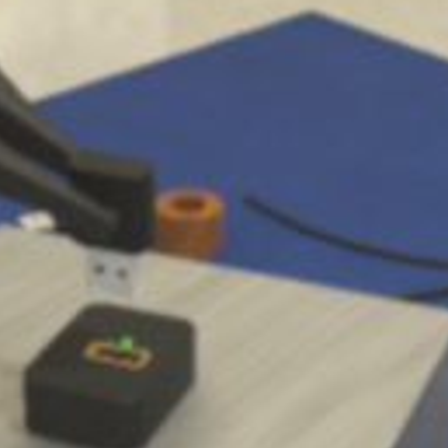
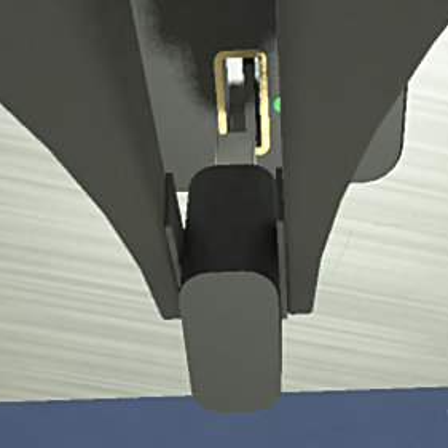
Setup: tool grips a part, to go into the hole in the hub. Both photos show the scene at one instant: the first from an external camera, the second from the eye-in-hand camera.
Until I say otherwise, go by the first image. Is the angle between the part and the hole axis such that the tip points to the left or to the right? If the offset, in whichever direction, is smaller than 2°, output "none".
none

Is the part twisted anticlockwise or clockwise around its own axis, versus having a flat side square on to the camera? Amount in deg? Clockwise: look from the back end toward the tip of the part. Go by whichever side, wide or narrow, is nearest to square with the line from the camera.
Can't tell exactly from this view: somewhere between 30° clockwise and 1° anticlockwise. I'd look again from closer, or from another side.

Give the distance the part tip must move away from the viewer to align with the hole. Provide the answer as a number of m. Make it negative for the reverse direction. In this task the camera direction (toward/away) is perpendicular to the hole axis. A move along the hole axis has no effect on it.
0.0001

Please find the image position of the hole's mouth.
(117, 354)

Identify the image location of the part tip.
(115, 289)

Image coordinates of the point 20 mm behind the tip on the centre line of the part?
(112, 209)

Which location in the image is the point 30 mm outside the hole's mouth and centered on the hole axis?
(114, 238)

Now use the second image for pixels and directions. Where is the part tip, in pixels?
(239, 178)

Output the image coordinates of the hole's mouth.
(242, 105)

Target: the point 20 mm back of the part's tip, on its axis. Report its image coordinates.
(235, 281)

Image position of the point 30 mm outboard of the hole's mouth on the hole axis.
(237, 241)

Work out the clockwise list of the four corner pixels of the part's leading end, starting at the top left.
(216, 132), (255, 130), (259, 220), (224, 222)

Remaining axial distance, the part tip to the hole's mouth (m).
0.0172 m

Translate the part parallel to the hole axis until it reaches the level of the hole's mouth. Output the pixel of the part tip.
(241, 105)

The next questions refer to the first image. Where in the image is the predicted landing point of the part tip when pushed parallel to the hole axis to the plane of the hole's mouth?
(117, 354)
